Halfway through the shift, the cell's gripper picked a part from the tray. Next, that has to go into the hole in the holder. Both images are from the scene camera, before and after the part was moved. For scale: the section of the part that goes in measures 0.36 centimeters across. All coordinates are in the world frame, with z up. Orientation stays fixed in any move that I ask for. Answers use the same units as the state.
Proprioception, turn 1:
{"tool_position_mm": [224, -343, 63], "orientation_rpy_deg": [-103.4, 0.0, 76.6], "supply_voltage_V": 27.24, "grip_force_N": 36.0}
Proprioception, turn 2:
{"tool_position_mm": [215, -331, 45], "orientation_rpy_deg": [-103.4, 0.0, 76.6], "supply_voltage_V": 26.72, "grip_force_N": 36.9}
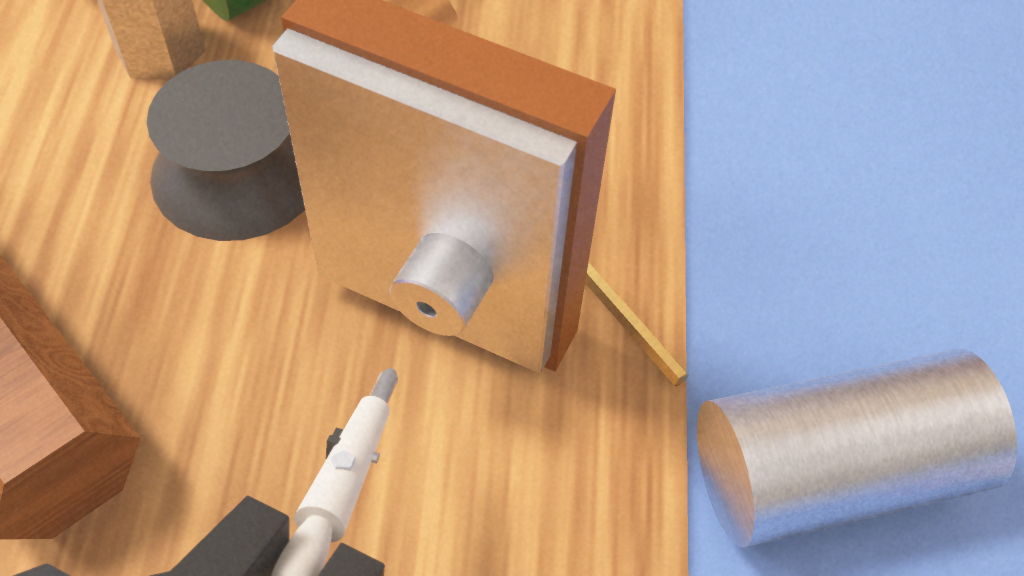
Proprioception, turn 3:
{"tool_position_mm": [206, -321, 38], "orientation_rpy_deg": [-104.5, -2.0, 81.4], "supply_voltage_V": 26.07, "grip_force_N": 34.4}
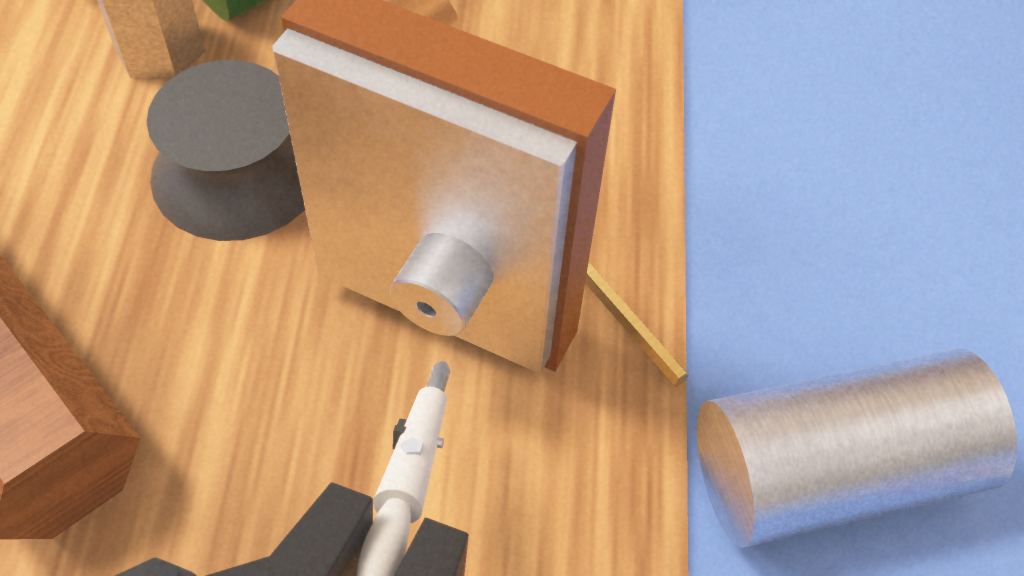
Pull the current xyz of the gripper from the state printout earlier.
[206, -321, 38]
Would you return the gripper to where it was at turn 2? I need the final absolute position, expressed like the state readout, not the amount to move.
[215, -331, 45]
